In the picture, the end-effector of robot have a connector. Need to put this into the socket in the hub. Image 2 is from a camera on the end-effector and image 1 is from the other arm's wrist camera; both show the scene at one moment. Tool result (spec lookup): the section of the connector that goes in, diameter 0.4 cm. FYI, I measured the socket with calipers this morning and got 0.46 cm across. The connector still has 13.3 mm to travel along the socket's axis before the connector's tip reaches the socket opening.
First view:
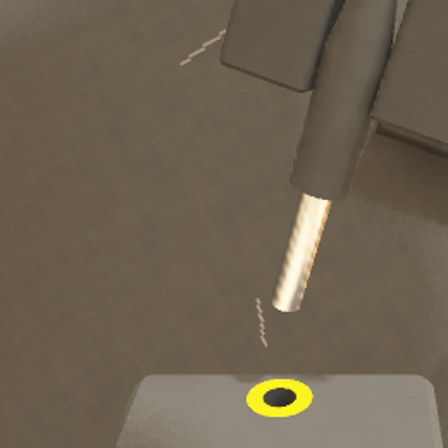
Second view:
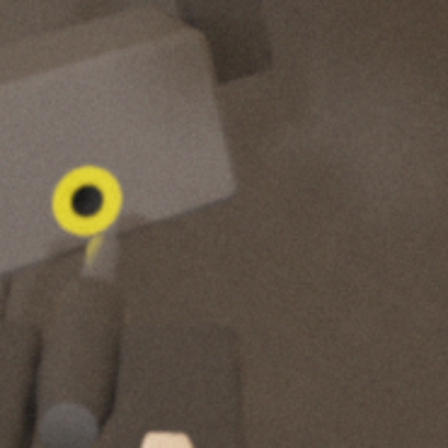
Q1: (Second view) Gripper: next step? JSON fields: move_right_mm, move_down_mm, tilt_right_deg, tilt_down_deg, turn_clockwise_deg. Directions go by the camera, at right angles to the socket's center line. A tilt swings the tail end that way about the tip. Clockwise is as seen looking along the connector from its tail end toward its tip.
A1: {"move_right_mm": 0.5, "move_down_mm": -1.6, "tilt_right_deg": 16, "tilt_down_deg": 0, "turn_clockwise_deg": 0}
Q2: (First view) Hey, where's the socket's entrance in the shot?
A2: (279, 397)
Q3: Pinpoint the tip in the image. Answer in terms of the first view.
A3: (283, 306)
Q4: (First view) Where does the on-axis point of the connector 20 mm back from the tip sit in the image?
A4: (323, 170)
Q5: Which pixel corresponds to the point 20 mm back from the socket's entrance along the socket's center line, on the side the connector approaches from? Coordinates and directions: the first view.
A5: (273, 264)
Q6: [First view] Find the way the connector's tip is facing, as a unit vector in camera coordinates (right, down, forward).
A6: [-0.27, 0.85, 0.46]
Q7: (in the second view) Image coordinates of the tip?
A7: (104, 248)
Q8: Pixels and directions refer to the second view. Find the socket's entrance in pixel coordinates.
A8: (87, 200)
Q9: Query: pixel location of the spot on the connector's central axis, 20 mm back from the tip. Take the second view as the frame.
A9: (90, 320)
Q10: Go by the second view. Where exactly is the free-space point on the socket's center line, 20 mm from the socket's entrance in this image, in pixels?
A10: (122, 255)
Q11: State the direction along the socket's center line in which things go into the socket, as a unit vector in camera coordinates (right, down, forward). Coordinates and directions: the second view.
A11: [-0.26, -0.09, 0.96]
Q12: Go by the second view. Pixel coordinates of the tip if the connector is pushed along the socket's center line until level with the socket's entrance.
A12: (83, 213)
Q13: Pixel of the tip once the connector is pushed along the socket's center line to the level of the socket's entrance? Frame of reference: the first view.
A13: (287, 391)
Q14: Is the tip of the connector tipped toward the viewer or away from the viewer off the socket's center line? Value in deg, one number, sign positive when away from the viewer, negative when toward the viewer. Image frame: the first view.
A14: 5.4
